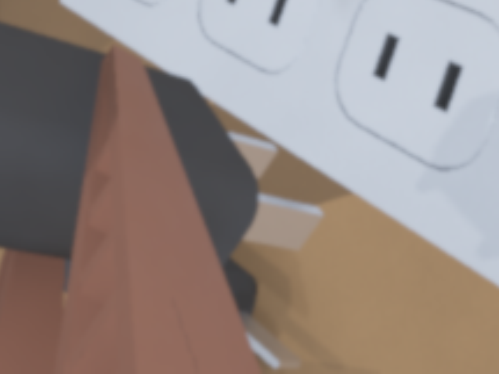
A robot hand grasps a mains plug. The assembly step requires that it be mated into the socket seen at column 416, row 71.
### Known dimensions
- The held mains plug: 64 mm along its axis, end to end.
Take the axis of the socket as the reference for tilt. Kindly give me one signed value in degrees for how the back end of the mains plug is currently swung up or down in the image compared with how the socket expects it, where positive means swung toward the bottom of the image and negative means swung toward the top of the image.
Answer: -3.3°
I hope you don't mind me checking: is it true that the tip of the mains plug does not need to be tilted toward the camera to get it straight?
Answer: Yes
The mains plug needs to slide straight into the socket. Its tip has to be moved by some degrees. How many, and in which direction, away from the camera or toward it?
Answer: 2.1 degrees, away from the camera.
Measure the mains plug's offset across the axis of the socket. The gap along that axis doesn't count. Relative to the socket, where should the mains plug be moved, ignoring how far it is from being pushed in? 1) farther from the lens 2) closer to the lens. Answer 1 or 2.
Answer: 2
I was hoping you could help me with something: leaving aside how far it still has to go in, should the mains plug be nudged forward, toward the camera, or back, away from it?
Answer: forward
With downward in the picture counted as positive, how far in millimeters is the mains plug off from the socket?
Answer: +21.7 mm
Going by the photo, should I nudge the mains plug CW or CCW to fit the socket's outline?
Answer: Nudge it 17.3° CCW.
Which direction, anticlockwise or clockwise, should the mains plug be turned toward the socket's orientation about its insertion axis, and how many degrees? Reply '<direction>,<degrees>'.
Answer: anticlockwise,17.3
